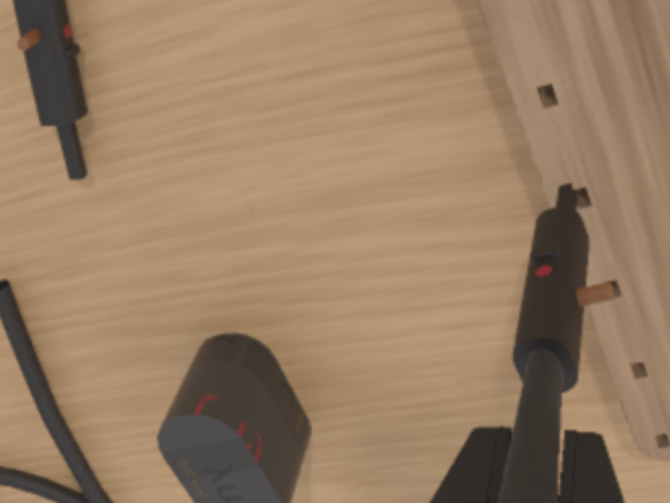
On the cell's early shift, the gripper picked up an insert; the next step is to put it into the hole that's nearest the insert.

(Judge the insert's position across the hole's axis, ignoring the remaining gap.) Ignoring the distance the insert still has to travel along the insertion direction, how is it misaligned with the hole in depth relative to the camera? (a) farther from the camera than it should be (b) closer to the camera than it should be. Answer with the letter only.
b
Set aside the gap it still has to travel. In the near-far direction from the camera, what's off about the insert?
It's too near the camera.
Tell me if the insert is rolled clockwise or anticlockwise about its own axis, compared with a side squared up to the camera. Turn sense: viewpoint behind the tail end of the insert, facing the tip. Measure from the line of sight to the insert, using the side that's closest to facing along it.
Anticlockwise
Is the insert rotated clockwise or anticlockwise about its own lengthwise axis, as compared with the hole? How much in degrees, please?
Can't tell exactly from this view: probably between 11 degrees clockwise and 17 degrees anticlockwise. A closer look or another angle would help.
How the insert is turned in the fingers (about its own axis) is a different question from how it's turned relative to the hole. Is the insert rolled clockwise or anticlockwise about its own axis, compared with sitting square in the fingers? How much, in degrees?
Hard to tell from this view: somewhere between 6 degrees clockwise and 22 degrees anticlockwise. I'd look again from closer, or from another side.
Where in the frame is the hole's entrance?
x=581, y=198
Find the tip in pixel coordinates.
x=568, y=191
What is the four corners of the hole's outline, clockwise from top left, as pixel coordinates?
x=571, y=190, x=586, y=186, x=592, y=206, x=577, y=209
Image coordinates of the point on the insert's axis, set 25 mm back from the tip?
x=557, y=269
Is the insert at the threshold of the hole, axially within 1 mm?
Yes
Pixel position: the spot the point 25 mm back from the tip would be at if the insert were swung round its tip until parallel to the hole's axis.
x=551, y=266
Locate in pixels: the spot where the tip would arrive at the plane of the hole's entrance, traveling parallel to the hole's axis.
x=568, y=191
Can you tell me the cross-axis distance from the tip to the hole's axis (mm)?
2.8
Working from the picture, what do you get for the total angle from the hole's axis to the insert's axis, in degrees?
3
